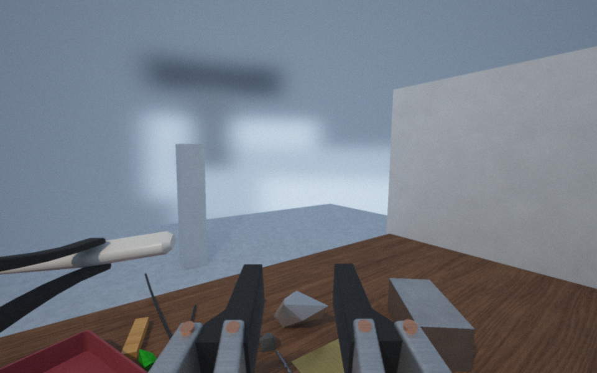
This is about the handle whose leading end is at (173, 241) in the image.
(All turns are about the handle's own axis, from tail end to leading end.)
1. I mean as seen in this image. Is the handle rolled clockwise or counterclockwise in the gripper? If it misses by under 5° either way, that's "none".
counterclockwise

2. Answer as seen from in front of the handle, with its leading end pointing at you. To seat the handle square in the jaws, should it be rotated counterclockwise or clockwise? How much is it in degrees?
clockwise, 26°

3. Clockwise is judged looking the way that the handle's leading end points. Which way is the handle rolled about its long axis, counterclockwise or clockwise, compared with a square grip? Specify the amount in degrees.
clockwise, 26°

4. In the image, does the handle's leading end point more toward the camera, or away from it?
toward
